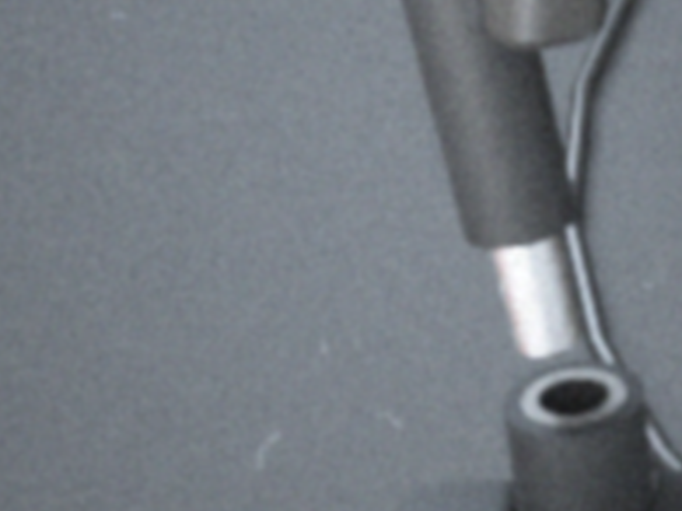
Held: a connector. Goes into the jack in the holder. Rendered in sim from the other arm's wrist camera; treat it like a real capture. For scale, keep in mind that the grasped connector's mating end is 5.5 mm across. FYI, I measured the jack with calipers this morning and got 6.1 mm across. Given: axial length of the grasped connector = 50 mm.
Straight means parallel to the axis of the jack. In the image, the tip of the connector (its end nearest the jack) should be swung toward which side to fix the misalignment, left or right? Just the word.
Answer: left
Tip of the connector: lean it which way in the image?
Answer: Left
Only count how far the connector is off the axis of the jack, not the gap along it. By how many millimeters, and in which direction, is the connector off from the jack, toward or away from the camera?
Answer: 1.4 mm toward the camera
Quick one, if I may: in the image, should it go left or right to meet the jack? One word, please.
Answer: right
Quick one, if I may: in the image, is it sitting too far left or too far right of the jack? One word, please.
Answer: left
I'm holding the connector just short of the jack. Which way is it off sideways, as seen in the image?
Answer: Left.
